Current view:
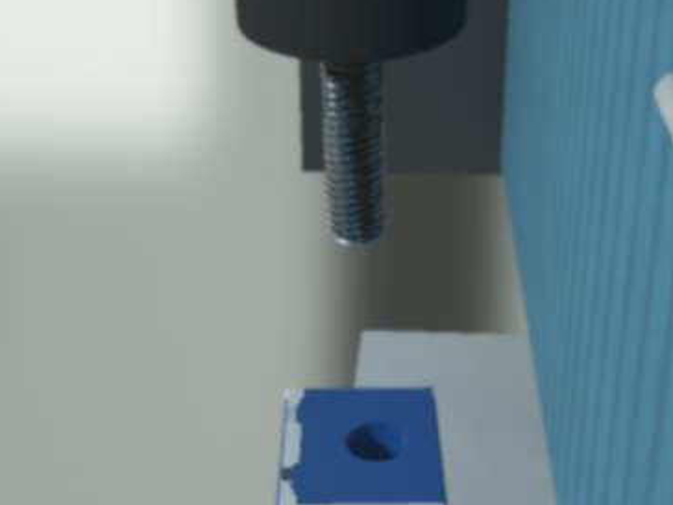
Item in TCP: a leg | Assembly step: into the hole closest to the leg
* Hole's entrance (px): (376, 441)
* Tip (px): (355, 231)
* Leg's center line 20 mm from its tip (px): (352, 49)
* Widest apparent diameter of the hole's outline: 61 px
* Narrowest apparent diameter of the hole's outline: 39 px
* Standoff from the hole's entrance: 28.8 mm
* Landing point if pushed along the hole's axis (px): (359, 450)

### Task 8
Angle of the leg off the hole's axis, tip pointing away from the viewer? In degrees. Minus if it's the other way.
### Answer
6

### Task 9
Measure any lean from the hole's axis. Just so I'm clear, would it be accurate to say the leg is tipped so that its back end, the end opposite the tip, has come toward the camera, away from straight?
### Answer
Yes

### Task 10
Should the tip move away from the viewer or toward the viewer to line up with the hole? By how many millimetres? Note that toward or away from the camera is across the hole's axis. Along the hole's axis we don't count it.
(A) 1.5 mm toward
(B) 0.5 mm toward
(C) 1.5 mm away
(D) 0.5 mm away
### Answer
C

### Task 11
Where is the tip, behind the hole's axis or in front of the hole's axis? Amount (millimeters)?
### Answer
In front, 1.5 mm

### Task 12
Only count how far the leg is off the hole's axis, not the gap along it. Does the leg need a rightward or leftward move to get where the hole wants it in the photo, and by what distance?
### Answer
Rightward, 2.0 mm
